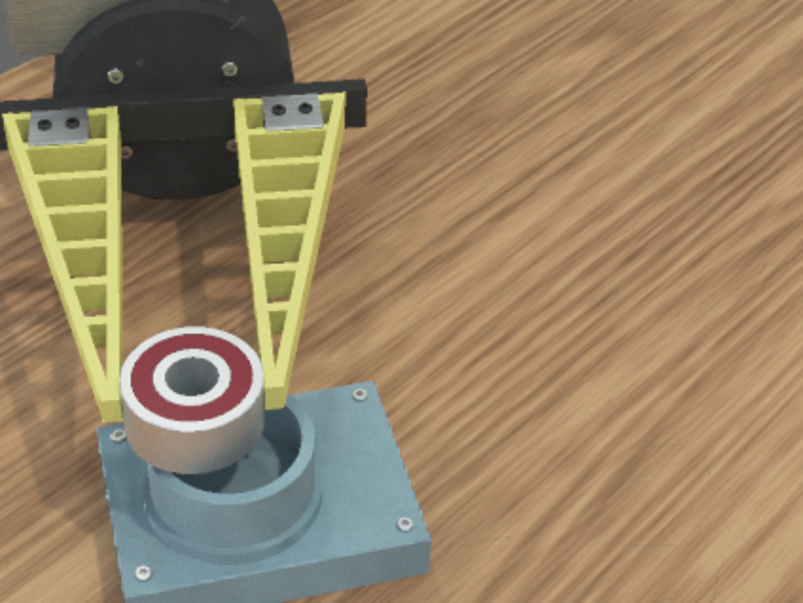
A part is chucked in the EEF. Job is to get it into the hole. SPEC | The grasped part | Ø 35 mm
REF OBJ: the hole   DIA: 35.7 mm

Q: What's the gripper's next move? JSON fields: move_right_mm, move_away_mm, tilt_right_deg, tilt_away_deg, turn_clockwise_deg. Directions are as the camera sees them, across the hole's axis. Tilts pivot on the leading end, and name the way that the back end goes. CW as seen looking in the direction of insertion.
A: {"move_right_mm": 8.6, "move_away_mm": -4.9, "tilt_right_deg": -1, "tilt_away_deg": 1, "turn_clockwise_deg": 0}
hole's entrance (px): x=230, y=438
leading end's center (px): x=194, y=420
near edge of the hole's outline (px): x=234, y=493
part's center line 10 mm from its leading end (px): x=192, y=392
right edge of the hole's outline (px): x=301, y=432
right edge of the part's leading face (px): x=264, y=415
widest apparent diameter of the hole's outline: 143 px
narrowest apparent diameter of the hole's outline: 106 px
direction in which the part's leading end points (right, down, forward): [-0.03, 0.73, 0.68]
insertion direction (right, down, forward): [-0.01, 0.74, 0.68]
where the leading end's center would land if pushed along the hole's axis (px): x=194, y=426
